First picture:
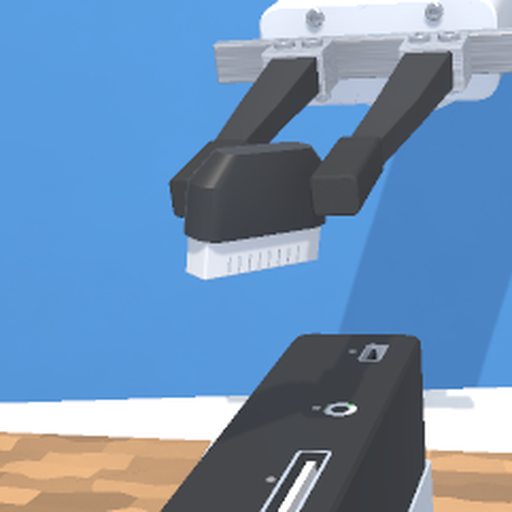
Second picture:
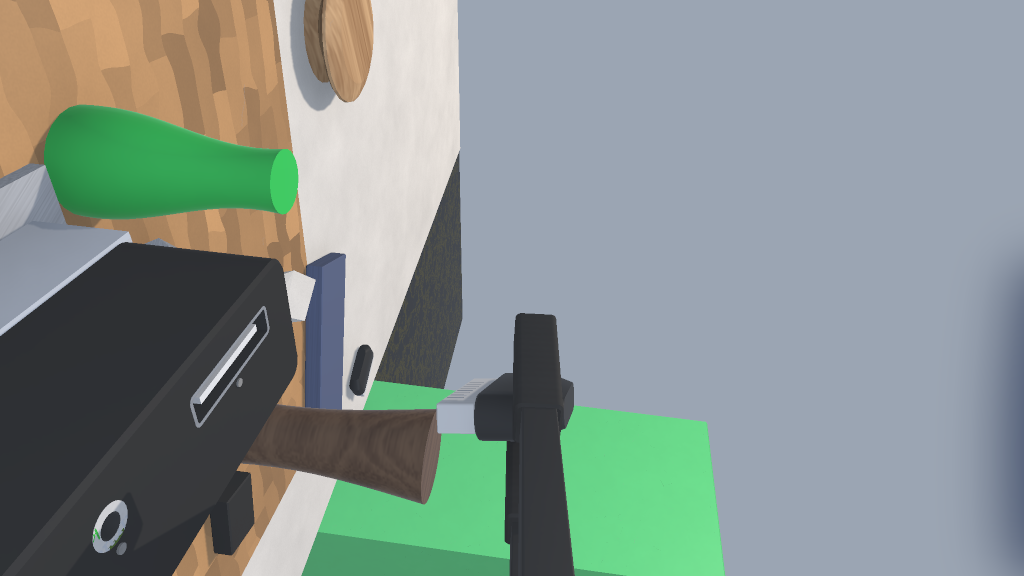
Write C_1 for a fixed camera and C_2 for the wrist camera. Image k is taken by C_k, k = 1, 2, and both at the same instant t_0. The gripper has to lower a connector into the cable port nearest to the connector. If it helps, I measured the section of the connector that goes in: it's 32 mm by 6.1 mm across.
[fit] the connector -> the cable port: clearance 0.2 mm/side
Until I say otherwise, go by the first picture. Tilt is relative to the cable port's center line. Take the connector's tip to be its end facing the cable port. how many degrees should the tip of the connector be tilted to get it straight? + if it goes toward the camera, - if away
+2°
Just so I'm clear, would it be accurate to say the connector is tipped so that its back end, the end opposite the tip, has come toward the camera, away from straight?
Yes
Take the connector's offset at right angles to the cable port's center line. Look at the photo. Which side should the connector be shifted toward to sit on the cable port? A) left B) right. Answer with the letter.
B
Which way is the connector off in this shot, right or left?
It's off to the left.
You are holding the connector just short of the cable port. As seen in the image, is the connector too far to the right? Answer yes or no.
No
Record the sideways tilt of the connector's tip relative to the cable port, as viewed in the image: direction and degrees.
Left, 10°
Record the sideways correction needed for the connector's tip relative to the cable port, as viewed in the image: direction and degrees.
Right, 10°
